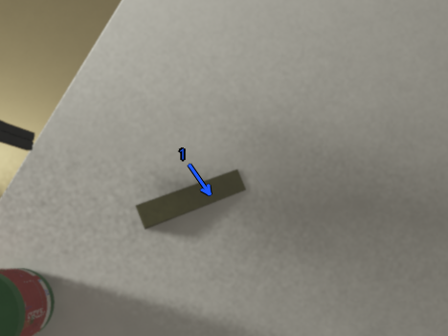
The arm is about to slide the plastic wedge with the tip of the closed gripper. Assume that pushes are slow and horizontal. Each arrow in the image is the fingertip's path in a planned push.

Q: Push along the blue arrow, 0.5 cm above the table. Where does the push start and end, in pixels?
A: From (189, 165) to (209, 193)

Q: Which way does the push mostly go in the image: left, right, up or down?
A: down

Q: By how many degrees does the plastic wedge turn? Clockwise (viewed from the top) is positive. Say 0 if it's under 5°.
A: 22
